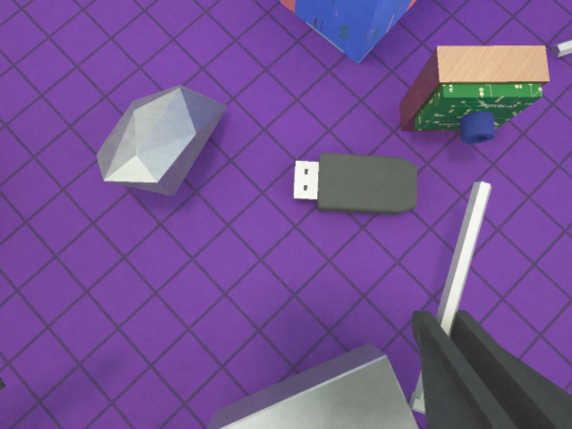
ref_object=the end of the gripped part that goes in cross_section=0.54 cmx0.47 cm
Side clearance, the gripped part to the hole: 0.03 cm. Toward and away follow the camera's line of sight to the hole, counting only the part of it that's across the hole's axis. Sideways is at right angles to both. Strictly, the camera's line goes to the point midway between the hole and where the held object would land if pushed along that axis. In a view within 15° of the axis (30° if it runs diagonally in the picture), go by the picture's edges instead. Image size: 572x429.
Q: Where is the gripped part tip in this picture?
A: (483, 183)
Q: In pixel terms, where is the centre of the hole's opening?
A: (478, 138)
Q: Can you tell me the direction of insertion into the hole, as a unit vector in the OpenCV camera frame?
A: [-0.01, -0.99, 0.16]
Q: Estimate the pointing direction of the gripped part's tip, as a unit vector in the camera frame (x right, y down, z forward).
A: [0.30, -0.95, 0.06]
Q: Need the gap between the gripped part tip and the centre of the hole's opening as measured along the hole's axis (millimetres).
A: 16.8 mm
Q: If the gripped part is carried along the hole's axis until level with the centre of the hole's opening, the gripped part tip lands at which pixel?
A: (478, 132)
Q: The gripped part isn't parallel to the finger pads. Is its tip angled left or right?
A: right
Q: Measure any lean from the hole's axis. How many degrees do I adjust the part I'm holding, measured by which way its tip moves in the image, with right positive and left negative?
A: -18.3°
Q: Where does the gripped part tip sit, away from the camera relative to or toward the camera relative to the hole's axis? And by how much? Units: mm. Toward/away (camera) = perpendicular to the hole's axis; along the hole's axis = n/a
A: toward, 7.0 mm
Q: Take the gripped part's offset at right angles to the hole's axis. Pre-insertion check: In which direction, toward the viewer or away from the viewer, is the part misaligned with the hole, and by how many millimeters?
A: Toward the viewer, 7.0 mm
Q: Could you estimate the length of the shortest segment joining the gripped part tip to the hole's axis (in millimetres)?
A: 7.1 mm
